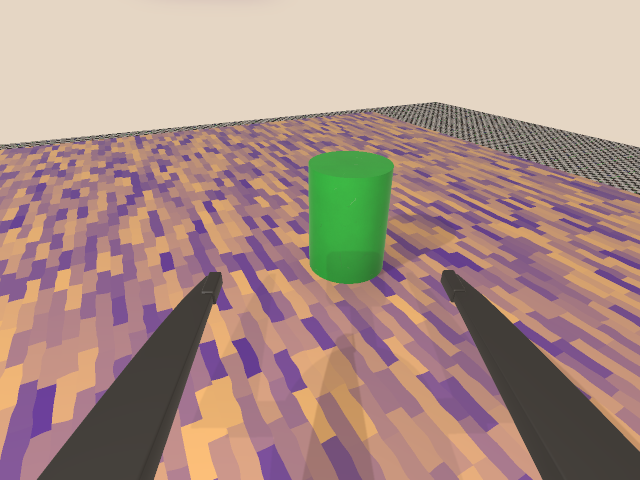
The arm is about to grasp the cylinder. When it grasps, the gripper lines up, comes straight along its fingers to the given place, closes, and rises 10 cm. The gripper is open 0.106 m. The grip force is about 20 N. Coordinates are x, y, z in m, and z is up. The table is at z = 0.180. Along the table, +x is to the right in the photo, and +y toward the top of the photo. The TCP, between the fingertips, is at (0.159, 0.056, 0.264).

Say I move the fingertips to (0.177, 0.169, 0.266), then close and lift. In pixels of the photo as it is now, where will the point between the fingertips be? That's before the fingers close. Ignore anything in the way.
(352, 185)

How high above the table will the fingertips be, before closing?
0.086 m

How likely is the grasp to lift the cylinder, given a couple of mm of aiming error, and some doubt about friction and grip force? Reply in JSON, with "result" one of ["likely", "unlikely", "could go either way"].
{"result": "unlikely"}

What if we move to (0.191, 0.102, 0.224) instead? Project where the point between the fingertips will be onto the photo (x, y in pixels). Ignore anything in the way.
(378, 285)

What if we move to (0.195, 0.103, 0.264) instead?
(390, 230)
